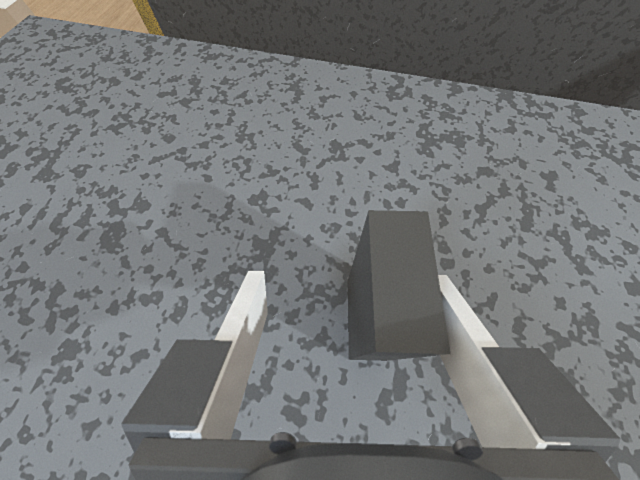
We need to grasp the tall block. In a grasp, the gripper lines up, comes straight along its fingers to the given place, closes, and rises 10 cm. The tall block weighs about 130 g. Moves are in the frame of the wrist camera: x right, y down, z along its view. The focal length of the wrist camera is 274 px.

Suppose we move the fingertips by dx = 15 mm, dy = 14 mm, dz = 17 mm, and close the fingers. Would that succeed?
Yes.

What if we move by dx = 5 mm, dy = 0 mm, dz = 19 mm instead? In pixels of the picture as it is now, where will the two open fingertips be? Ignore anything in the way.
(281, 286) and (421, 289)

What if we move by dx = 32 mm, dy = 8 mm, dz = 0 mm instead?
(337, 309) and (497, 313)
